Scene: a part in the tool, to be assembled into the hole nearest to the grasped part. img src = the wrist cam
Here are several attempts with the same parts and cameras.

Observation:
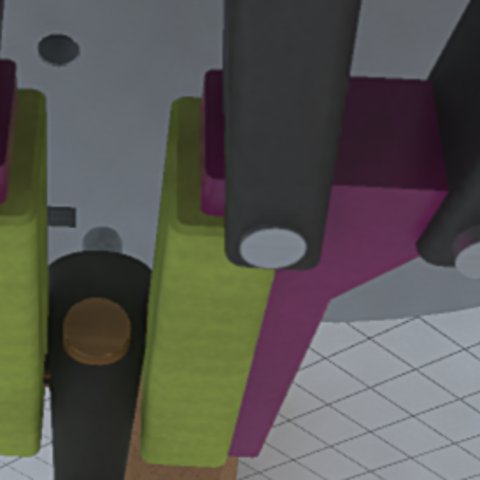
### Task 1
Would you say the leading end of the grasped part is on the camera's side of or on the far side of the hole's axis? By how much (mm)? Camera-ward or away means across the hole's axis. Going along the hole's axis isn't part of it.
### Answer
camera's side, 1.3 mm
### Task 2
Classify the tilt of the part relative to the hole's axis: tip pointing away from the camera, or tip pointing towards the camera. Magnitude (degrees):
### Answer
towards, 4.6°
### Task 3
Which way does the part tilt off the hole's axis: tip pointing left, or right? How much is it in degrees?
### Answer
right, 0.1°

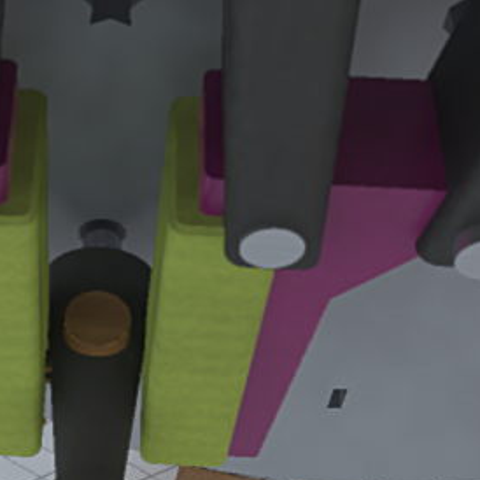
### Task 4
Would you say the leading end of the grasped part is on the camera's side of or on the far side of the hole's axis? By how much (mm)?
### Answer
0.0 mm
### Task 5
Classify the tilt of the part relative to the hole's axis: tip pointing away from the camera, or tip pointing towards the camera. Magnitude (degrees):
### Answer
0.0°
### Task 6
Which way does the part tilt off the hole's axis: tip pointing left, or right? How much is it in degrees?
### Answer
0.0°

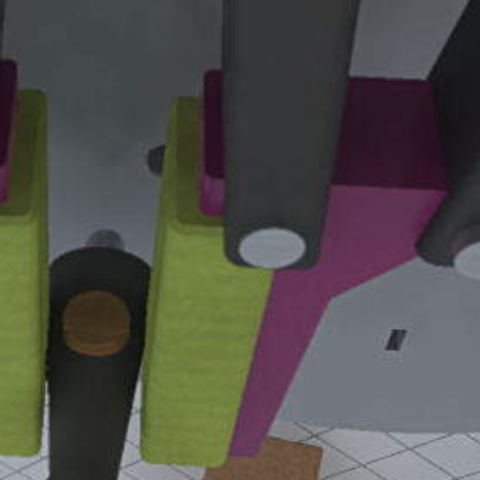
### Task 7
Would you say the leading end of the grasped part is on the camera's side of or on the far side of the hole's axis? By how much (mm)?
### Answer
far side, 5.7 mm
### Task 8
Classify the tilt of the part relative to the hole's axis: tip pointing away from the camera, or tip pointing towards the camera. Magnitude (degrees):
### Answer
away, 0.1°
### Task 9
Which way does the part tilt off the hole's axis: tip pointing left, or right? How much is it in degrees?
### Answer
right, 2.1°

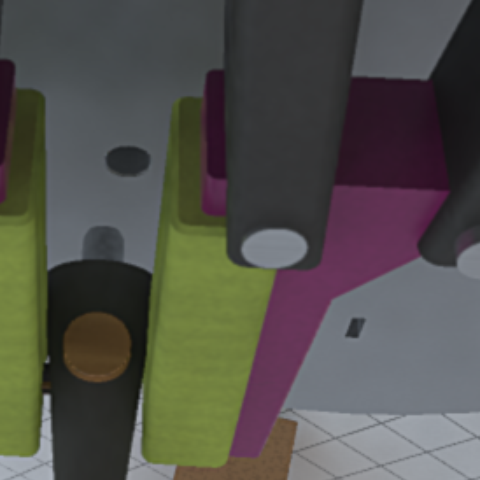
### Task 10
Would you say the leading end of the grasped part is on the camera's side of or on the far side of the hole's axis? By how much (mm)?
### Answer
camera's side, 0.9 mm
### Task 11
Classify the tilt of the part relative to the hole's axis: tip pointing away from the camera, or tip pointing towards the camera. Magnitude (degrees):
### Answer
towards, 11.1°
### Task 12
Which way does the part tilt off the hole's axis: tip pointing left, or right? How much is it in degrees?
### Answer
right, 0.4°

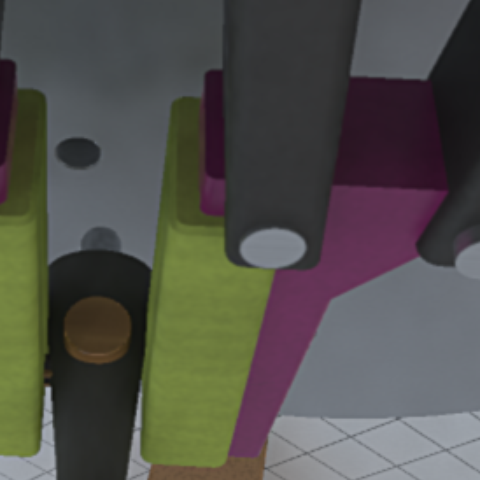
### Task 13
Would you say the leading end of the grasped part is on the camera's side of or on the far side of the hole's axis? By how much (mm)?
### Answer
far side, 0.6 mm
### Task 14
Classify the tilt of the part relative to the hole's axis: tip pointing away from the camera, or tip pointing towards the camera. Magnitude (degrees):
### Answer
towards, 4.0°
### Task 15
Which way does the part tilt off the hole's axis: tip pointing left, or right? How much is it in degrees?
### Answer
left, 0.6°

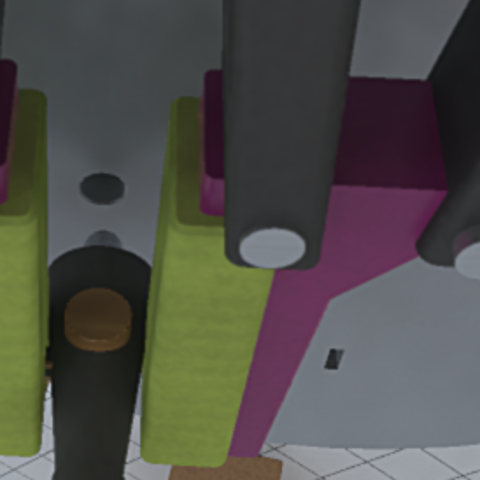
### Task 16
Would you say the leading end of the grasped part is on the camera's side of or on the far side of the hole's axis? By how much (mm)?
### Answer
far side, 1.7 mm
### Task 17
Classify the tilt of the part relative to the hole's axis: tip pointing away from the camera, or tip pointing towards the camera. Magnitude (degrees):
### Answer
away, 2.3°
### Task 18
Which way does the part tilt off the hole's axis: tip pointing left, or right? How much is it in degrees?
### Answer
right, 0.5°

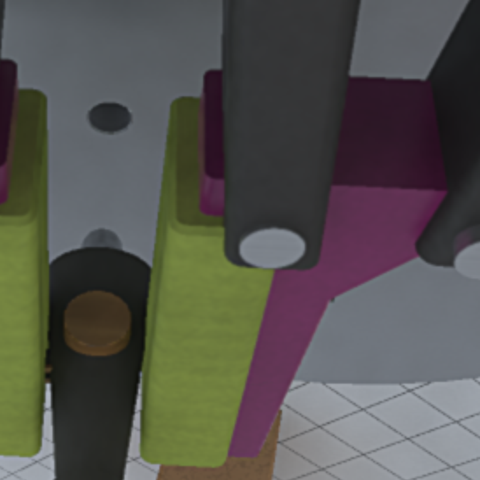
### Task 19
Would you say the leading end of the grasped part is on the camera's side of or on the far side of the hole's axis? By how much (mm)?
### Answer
0.0 mm
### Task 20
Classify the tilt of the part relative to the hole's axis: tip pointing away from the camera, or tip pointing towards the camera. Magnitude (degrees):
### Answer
0.0°
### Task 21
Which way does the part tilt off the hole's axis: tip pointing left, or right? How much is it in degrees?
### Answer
right, 0.1°

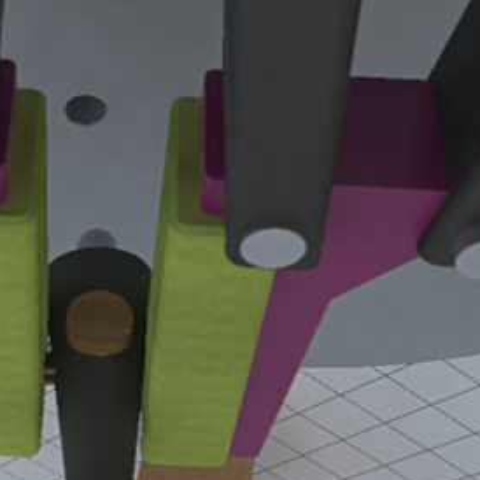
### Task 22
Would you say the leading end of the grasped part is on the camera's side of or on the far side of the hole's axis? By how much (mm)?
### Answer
camera's side, 2.6 mm
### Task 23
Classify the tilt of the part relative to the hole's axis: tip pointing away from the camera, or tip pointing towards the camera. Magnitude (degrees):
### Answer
away, 0.1°
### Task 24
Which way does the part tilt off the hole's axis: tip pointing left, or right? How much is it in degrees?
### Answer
left, 1.6°
